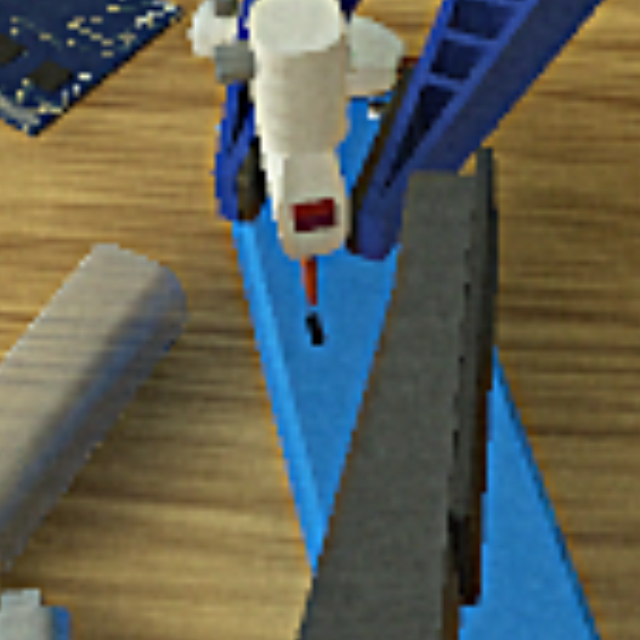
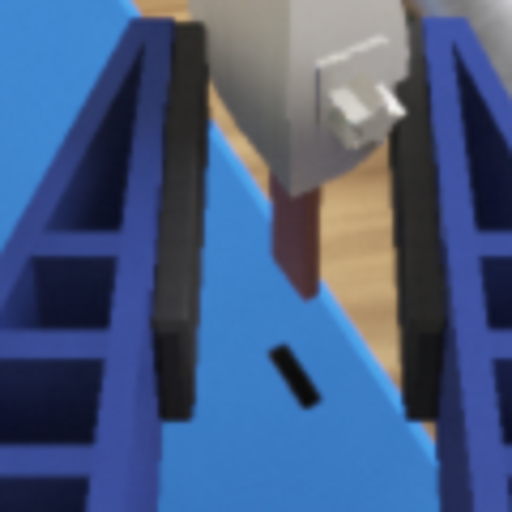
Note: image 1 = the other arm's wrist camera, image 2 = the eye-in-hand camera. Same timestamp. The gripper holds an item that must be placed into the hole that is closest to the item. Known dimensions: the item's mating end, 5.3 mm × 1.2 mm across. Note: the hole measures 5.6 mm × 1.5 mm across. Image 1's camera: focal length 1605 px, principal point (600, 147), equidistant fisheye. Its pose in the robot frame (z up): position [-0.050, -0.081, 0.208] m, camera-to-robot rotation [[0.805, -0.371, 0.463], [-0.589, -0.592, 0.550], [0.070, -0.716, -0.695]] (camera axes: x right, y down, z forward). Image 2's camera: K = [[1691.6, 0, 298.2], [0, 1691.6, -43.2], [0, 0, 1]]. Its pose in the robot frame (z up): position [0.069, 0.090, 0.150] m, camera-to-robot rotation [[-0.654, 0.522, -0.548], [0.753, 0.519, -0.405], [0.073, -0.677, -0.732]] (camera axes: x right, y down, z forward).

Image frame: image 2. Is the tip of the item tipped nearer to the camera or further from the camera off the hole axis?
Nearer

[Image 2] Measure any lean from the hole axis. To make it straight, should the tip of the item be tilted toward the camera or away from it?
The tip should be tilted 6° away from the camera.

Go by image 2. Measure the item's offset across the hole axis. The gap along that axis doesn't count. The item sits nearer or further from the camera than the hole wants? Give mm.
Further, 2.2 mm.

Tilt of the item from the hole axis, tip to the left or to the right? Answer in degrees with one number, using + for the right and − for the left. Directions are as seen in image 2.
5

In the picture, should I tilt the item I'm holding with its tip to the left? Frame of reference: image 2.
Yes

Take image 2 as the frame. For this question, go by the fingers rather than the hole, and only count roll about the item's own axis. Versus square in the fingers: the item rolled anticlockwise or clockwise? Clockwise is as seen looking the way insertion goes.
Anticlockwise

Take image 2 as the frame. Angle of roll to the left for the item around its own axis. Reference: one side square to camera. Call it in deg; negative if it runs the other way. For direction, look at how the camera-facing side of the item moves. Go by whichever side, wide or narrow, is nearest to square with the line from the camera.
-31

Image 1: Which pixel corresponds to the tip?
(310, 293)

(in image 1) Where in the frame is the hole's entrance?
(315, 328)

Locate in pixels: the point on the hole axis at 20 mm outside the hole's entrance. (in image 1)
(306, 234)

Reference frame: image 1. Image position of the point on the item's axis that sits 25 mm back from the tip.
(304, 184)

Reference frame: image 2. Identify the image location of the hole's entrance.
(294, 376)

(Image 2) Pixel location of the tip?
(295, 279)

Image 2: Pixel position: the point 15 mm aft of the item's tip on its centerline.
(294, 143)

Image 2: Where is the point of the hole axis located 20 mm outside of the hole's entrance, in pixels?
(314, 236)

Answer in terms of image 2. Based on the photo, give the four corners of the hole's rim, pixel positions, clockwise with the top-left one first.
(268, 352), (285, 344), (321, 399), (304, 408)

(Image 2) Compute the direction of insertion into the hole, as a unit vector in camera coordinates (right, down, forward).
[-0.07, 0.68, 0.73]

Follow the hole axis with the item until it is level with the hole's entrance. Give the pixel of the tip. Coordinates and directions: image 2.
(285, 350)

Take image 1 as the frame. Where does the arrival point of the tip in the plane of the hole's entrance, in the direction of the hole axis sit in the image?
(315, 341)

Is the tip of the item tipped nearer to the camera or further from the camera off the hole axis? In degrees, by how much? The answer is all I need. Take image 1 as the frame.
8° further
